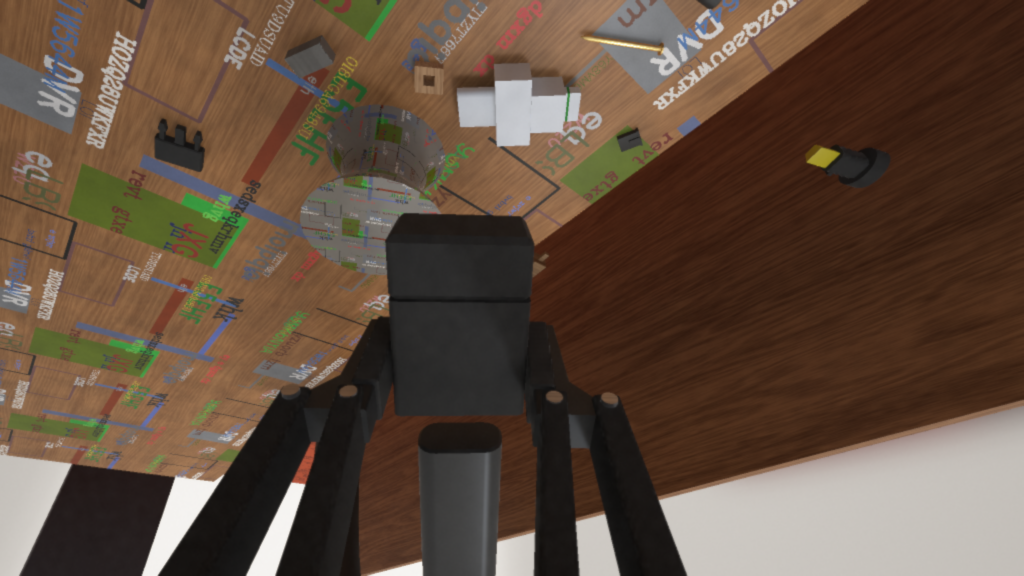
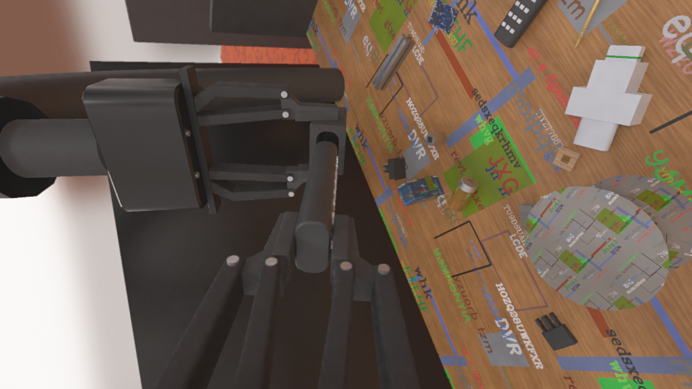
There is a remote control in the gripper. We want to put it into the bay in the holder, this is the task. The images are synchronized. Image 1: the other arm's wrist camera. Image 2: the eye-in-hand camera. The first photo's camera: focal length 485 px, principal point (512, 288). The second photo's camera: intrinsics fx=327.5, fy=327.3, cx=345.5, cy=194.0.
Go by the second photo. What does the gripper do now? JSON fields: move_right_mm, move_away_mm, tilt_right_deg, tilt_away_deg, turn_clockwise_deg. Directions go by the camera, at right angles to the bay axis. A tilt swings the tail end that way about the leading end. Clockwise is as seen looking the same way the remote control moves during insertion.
{"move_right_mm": 0.0, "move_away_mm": 0.0, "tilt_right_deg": 0, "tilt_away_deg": 0, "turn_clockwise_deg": 0}
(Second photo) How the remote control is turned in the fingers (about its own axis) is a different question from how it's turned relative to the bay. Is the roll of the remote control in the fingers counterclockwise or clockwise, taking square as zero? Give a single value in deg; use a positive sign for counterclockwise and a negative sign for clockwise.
0
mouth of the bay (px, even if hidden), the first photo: (460, 390)
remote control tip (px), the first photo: (460, 435)
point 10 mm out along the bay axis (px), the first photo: (460, 414)
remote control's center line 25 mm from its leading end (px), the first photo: (460, 488)
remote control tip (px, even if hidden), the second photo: (325, 160)
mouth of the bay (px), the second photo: (327, 150)
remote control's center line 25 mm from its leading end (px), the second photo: (323, 174)
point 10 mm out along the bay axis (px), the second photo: (326, 155)
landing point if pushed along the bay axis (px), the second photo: (327, 150)
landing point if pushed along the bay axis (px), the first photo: (460, 390)
